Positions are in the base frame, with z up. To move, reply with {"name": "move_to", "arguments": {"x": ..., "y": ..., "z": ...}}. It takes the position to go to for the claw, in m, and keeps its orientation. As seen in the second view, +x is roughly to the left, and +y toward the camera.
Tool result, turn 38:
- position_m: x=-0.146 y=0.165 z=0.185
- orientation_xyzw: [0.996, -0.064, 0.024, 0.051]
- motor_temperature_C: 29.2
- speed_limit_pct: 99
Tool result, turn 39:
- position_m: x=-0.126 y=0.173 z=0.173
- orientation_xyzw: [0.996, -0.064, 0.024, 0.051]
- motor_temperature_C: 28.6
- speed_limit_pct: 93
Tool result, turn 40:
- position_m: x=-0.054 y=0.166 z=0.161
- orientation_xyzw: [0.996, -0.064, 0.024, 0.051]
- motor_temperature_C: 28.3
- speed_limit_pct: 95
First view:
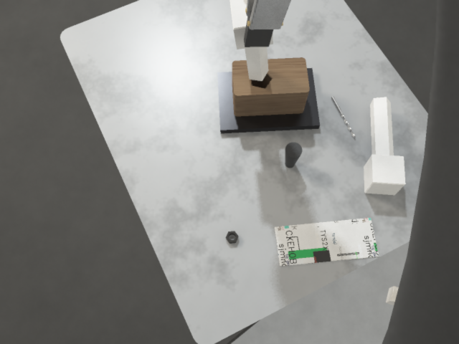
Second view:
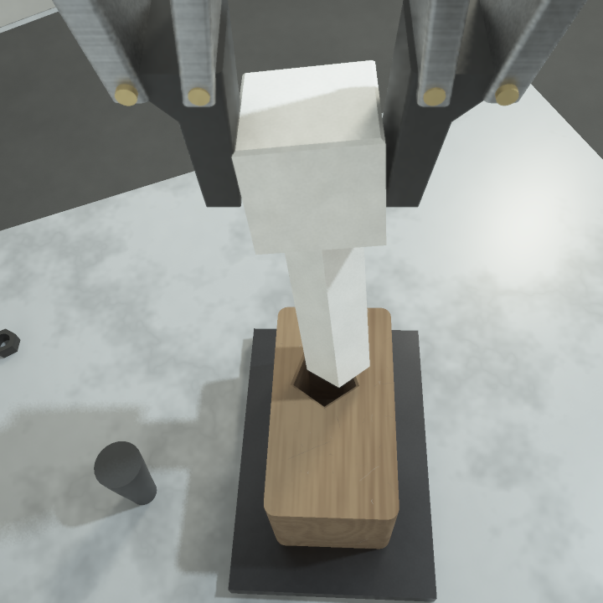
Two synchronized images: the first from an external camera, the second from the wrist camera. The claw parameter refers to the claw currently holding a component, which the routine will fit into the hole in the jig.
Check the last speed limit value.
95%

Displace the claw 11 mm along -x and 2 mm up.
{"name": "move_to", "arguments": {"x": -0.065, "y": 0.166, "z": 0.163}}

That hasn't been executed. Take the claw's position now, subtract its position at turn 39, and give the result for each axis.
x=0.072 y=-0.007 z=-0.012
